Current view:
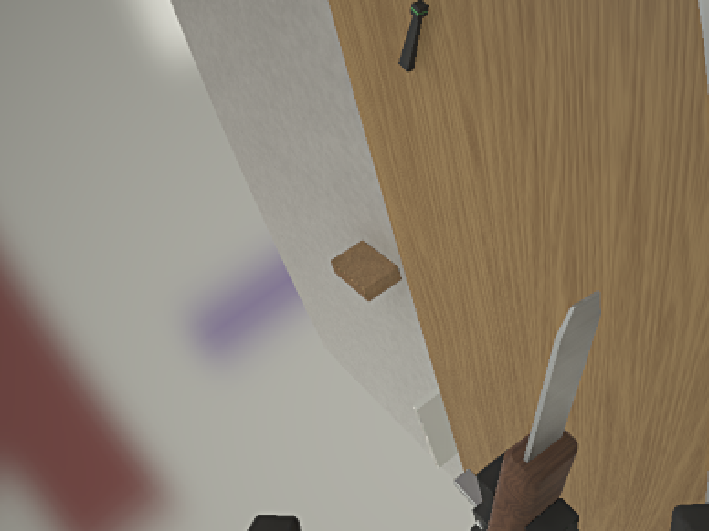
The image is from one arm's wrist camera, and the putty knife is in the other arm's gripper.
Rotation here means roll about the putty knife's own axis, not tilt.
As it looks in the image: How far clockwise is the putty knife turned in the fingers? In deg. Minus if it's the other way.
-4
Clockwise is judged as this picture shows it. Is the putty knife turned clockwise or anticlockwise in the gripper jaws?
Anticlockwise
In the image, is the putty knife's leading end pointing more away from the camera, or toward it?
Toward
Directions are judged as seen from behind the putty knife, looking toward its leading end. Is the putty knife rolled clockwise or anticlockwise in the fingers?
Clockwise
